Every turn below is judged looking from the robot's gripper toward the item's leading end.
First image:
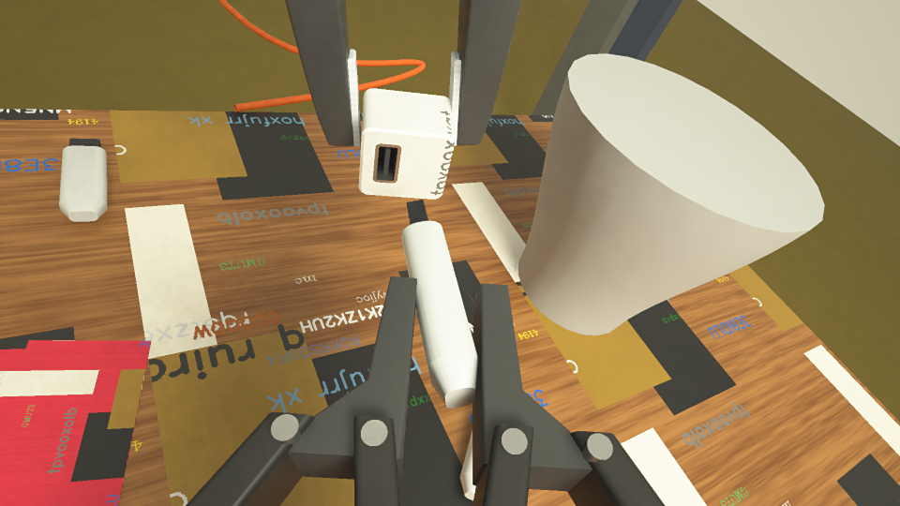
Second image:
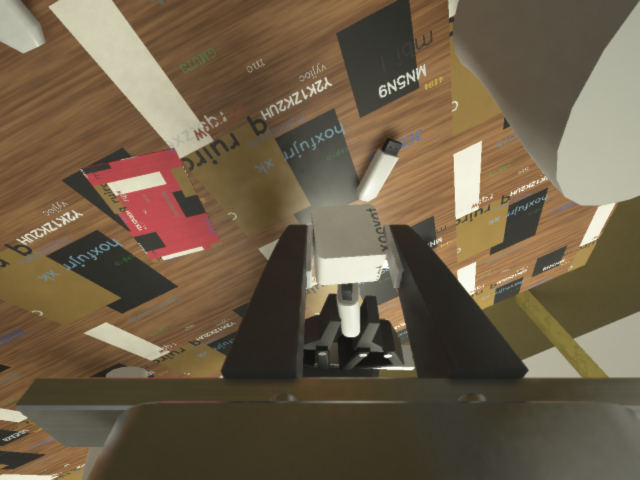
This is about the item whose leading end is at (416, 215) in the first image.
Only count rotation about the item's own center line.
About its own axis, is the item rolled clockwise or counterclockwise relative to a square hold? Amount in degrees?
counterclockwise, 7 deg

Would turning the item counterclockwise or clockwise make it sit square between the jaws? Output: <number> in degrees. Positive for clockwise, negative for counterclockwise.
+7
